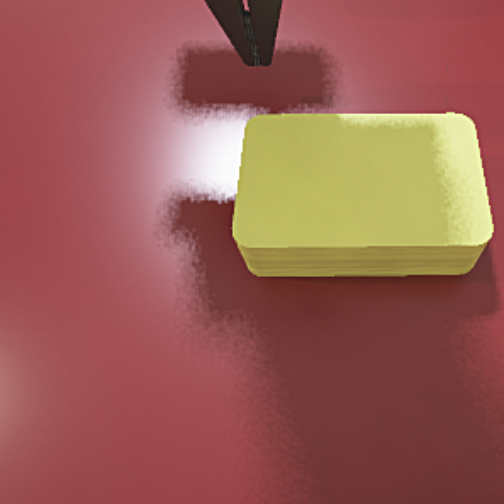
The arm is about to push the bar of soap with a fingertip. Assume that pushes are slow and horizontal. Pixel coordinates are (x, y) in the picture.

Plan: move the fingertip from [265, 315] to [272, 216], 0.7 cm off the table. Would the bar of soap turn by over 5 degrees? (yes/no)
yes
